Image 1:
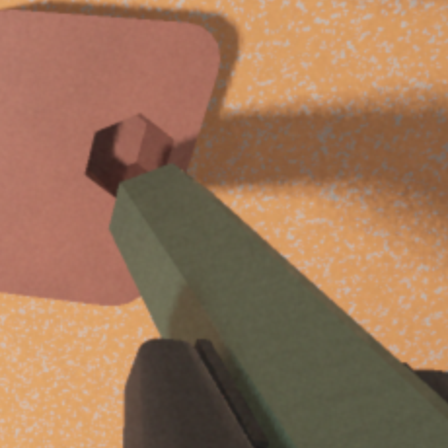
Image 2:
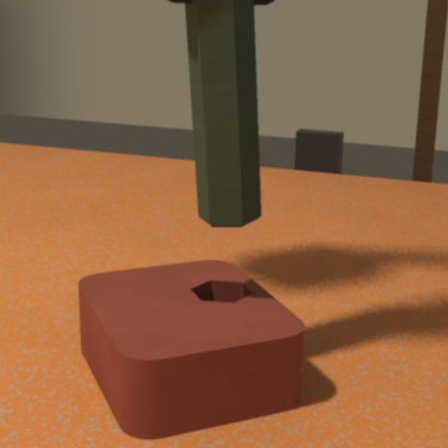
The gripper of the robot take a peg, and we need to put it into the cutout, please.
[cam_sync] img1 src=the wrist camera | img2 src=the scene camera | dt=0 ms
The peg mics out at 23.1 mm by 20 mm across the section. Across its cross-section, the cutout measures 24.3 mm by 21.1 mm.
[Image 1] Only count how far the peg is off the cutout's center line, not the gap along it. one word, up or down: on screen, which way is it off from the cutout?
down
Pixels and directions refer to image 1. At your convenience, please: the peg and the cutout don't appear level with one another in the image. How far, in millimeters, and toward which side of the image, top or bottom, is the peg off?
Toward the bottom, 6 mm
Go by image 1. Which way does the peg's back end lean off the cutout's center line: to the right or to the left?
Left
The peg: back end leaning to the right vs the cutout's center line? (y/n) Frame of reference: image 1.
No
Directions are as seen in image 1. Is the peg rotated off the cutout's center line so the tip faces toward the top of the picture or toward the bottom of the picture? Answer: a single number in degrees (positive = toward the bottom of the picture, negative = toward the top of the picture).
0
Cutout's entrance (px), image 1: (128, 157)
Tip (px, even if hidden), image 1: (157, 209)
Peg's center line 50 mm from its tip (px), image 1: (224, 297)
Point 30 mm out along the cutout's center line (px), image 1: (162, 185)
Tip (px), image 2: (230, 219)
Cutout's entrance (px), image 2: (221, 291)
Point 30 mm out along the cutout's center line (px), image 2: (223, 215)
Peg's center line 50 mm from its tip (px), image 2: (223, 81)
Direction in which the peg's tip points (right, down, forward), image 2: [0.03, 0.95, 0.32]
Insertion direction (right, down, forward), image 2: [-0.03, 0.96, 0.28]
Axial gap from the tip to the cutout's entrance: 30 mm
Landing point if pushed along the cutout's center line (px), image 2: (228, 296)
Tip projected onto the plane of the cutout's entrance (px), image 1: (124, 177)
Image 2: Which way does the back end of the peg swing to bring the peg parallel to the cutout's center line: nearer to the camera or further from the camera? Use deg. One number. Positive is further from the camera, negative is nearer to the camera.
2
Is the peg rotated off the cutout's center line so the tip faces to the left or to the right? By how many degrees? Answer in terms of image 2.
Right, 4°
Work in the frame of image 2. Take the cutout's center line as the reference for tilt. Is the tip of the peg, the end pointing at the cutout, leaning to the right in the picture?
Yes
